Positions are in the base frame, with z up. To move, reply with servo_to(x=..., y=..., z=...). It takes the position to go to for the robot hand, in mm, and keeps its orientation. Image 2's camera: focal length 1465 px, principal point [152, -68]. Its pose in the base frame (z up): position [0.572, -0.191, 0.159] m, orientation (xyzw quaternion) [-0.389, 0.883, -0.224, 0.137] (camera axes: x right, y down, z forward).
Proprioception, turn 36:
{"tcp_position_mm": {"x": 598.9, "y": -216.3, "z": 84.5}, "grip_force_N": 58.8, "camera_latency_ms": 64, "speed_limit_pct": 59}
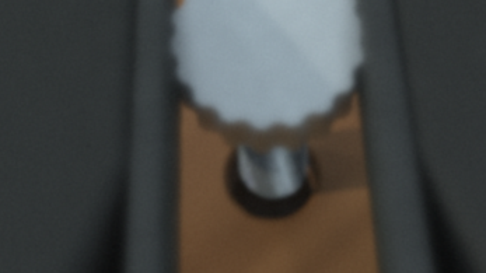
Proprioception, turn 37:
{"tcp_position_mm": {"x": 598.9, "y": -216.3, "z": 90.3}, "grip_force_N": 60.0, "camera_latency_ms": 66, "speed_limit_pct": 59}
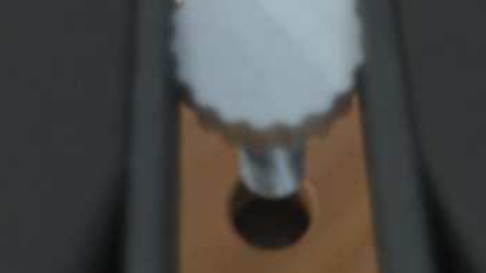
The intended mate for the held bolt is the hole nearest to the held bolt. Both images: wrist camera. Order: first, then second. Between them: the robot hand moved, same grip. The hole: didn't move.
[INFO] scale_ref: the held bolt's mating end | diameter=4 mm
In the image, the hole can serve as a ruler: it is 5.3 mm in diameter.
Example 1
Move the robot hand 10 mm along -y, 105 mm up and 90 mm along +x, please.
servo_to(x=688.9, y=-226.3, z=195.3)
